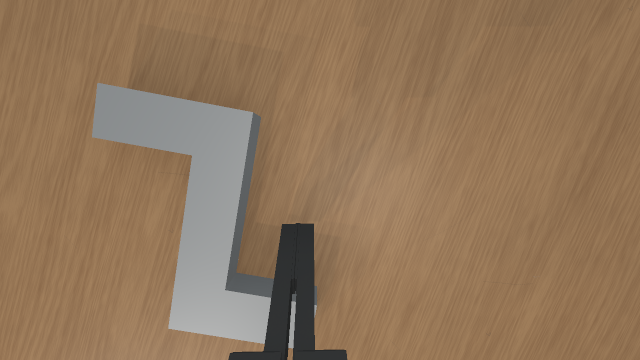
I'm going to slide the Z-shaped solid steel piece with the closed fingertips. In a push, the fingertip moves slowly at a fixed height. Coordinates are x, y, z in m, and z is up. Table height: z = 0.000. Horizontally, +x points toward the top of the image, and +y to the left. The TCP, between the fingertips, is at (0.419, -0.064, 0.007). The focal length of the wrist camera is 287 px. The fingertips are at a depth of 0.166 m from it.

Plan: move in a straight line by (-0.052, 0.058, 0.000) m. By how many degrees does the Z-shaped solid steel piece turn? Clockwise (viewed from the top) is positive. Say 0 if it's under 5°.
25
